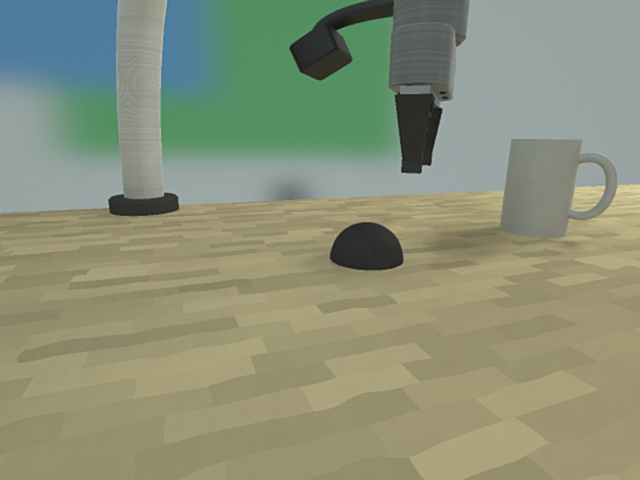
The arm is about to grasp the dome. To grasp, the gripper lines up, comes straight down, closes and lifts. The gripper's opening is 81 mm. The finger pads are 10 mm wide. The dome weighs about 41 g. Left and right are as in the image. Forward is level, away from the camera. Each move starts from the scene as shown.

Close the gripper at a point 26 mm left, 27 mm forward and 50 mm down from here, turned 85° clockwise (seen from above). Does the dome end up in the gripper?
No

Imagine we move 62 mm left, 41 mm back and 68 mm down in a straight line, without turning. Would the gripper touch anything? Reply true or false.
true

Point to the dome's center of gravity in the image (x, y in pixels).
(366, 245)

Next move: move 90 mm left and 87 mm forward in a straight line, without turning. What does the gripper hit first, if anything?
Nothing

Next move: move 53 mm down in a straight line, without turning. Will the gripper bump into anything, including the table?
No.

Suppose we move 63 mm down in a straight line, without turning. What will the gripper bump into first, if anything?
Nothing
